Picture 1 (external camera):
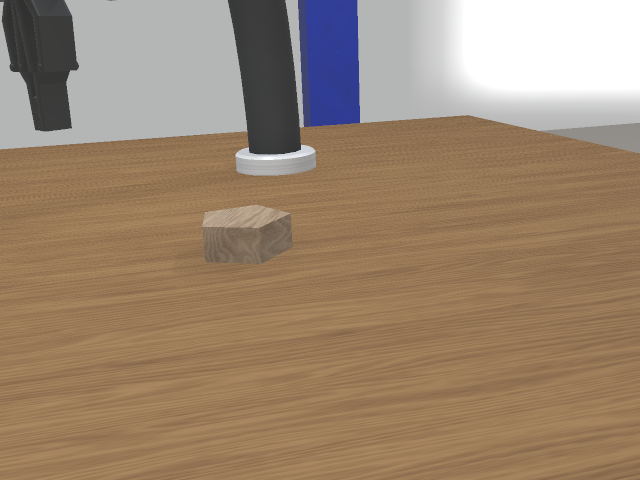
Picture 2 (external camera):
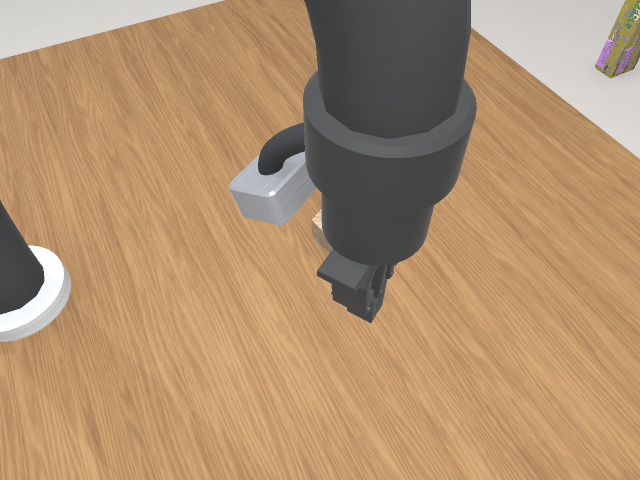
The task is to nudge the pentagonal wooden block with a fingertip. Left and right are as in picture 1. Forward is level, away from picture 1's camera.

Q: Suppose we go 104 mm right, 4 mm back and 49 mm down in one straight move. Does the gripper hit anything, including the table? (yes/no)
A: no
